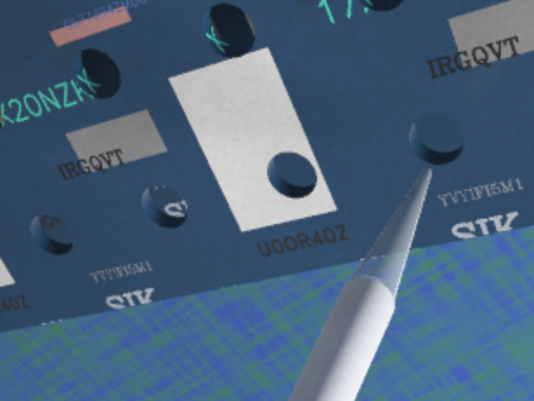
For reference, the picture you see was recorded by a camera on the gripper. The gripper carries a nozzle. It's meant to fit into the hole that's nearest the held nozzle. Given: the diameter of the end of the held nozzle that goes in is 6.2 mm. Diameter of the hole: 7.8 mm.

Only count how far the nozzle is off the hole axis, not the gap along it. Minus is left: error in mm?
0.7 mm
